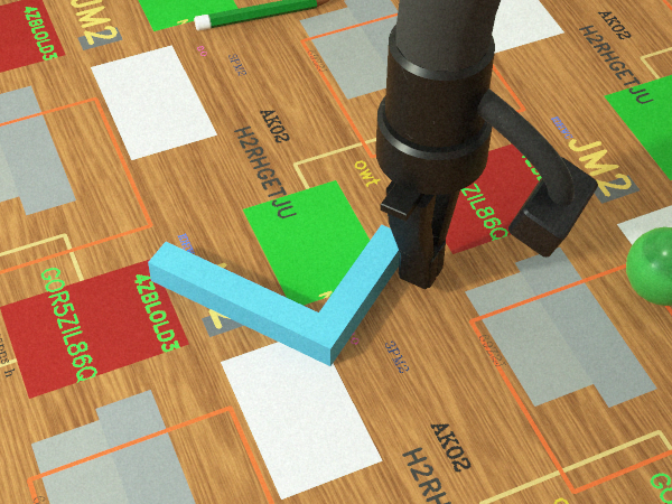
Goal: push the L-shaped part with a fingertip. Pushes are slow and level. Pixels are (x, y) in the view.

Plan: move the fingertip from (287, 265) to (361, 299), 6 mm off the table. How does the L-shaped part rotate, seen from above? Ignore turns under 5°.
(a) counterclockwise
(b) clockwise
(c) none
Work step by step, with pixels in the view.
In the view, it goes mostly right.
The center of mass is at (291, 295).
The push's line passes above the center of mass.
Pushing right, above the center of mass, turns it clockwise.
Answer: b
